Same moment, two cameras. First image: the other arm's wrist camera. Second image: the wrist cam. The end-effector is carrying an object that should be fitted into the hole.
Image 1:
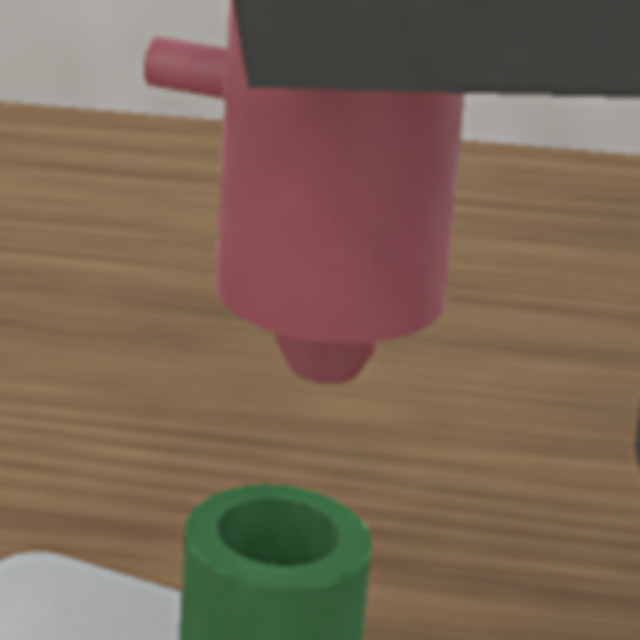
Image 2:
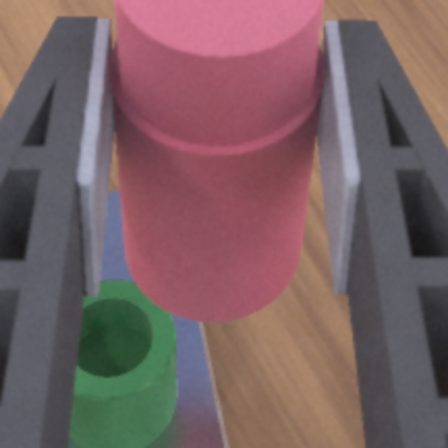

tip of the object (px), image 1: [324, 366]
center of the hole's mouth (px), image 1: [278, 531]
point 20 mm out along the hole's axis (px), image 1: [291, 355]
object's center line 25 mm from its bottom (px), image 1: [339, 147]
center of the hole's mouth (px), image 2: [110, 337]
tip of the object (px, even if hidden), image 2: [212, 272]
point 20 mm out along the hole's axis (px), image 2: [102, 272]
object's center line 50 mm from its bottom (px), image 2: [218, 56]
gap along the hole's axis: 0.011 m
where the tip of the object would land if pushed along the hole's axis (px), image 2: [211, 308]
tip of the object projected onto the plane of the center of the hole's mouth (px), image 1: [316, 459]
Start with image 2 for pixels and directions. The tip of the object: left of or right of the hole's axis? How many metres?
right, 0.015 m
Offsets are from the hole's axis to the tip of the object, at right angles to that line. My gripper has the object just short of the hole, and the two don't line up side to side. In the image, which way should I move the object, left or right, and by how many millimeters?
Left, 15 mm
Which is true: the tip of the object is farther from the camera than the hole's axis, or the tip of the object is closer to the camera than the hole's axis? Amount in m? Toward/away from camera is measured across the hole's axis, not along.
farther, 0.003 m
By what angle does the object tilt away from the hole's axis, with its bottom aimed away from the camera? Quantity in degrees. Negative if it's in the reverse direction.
0
